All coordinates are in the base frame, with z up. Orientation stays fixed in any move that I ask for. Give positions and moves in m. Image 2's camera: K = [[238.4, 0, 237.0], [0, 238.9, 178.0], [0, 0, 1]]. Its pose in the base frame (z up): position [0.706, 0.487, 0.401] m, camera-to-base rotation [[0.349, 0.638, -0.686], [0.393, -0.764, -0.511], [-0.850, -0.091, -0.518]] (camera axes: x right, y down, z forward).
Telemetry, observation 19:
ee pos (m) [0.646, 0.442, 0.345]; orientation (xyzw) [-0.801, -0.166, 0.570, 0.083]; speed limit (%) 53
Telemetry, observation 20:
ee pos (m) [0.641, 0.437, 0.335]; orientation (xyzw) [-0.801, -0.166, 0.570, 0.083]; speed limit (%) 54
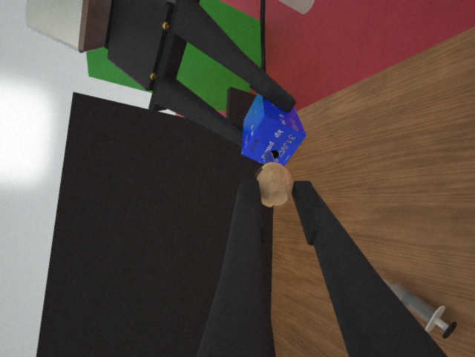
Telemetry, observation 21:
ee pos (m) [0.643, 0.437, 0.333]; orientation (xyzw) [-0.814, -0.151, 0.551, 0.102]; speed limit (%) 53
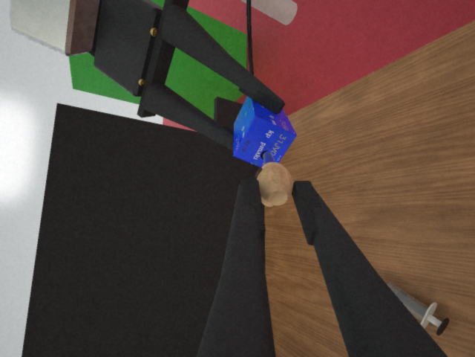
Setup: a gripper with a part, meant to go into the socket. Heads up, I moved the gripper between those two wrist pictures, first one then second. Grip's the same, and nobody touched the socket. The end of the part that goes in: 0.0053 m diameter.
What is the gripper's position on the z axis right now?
0.333 m
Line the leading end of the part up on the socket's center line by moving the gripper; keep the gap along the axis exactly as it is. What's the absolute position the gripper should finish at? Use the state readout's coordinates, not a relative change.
[0.644, 0.433, 0.332]
